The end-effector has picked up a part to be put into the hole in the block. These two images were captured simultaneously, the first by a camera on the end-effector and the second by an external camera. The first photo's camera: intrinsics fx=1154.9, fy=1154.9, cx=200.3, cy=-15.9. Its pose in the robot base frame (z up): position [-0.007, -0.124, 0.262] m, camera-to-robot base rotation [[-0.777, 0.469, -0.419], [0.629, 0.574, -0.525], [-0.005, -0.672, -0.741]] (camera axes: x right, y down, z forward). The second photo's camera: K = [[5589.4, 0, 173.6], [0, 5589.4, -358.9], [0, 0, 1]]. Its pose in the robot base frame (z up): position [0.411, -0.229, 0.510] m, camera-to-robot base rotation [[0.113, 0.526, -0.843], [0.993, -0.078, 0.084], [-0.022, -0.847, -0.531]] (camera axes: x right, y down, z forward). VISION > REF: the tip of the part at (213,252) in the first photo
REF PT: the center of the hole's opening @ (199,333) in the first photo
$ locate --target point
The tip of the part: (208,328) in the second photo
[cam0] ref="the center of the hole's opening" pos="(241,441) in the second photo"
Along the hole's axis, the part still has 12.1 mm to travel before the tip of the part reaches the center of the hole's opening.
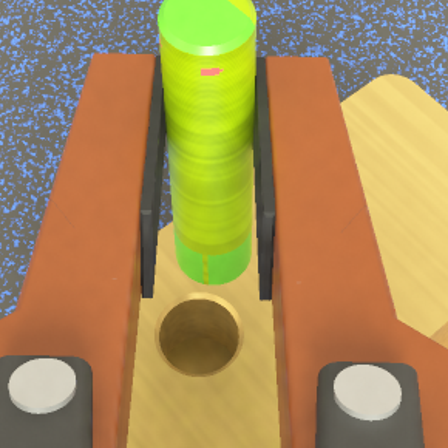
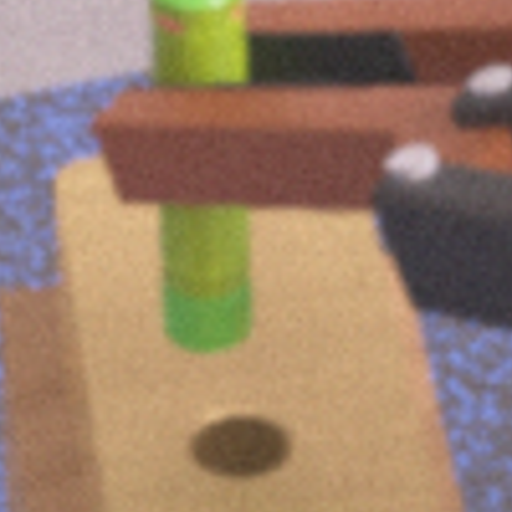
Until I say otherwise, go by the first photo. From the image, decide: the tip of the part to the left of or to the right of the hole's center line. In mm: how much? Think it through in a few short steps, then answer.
Leading end at (213,252), hole at (199,333)
Gap along the axis ≈ 12.1 mm
Pushed straight in, it lands at (213,297)
Its miss has a component of 14.5 px right
Scale that way ≈ 7.49 px/mm
Offset = 14.5 / 7.49 = 1.9 mm
Final answer: right, 1.9 mm
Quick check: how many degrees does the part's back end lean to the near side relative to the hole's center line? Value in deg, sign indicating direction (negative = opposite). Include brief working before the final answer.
If it were straight, the part would be seen about 29° from end-on
It's seen about 29° from end-on
Its back end leans 29 - 29 = 0°
Final answer: 0
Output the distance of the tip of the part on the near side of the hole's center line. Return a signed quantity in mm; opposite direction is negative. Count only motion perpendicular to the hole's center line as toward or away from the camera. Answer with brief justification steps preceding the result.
The first photo: leading end at (213,252), hole at (199,333)
The second photo: leading end at (208,328), hole at (241,441)
Let g be the gap along the axis, d the offset away from the first photo's camera, and s the offset to the right in the first photo
s ≈ 1.9 mm
In the first photo it looks 9.8 mm out along the axis: 0.43 g + 0.9 d - 0.01 s = 9.8
In the second photo it looks 12.1 mm out along the axis: 0.76 g + 0.35 d + 0.54 s = 12.1
Solving: g = 12.2 mm, d = 5.1 mm
Final answer: -5.1
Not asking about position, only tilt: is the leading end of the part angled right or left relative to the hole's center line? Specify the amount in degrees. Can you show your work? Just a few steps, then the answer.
Leading end at (213,252)
30 mm back along its center line: (209,113)
If it were straight, that would be at (214,114)
The difference has a component of 4.7 px left
At about 9.26 px/mm, that's 4.7 / 9.26 = 0.5 mm
Its back end leans asin(0.5 / 30) = 1° that way, so its leading end points right
Final answer: right, 1°
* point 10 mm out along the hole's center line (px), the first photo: (198,298)
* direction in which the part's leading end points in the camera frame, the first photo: [0.02, 0.67, 0.74]
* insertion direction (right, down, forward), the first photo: [0.01, 0.67, 0.74]
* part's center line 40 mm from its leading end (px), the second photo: (197,28)
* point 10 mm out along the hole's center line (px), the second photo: (239,369)
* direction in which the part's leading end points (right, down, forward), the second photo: [0.03, 0.84, 0.54]
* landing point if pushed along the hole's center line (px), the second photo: (210,415)
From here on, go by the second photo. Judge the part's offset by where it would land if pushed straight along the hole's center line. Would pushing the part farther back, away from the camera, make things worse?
Yes
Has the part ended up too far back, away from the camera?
Yes
